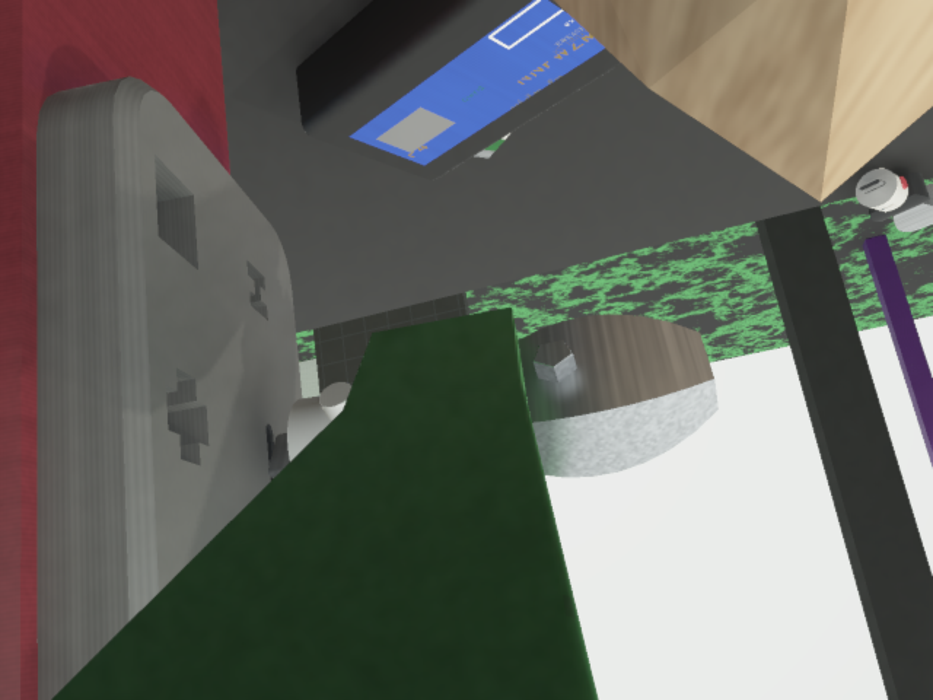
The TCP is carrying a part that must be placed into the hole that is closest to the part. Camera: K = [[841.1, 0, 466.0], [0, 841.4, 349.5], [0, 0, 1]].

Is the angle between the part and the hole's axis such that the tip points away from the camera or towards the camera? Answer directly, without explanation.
Away
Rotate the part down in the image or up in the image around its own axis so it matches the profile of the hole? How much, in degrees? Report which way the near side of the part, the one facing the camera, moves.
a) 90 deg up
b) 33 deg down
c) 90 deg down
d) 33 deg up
b
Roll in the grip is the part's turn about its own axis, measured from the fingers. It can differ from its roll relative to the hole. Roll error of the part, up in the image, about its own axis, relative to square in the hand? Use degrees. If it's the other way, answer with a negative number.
-17
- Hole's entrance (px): (271, 454)
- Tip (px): (274, 456)
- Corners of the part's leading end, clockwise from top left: (276, 432), (281, 439), (271, 480), (267, 473)
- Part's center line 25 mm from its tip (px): (453, 420)
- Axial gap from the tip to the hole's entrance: 1.0 mm
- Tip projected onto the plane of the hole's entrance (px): (267, 457)
